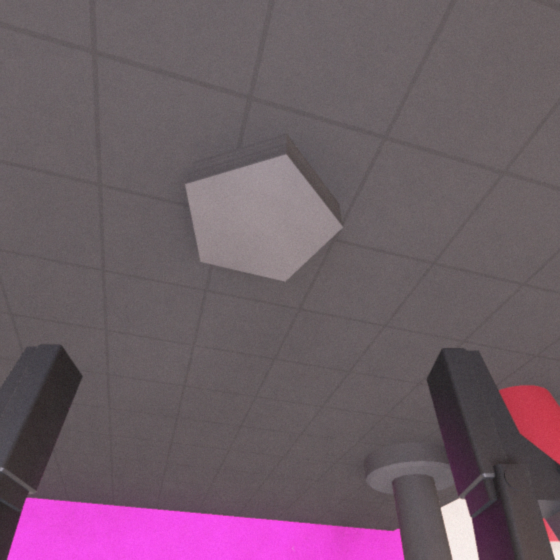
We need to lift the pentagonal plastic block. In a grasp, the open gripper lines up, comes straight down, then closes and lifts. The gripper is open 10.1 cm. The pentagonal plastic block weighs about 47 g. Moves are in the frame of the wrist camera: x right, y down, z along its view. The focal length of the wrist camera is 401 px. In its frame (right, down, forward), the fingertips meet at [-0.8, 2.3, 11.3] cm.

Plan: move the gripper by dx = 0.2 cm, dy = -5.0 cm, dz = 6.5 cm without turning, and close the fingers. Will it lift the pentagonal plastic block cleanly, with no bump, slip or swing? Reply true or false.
true

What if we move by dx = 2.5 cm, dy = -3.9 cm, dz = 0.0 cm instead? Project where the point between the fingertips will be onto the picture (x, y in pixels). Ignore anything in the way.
[342, 222]

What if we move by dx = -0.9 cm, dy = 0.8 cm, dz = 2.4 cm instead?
[230, 370]
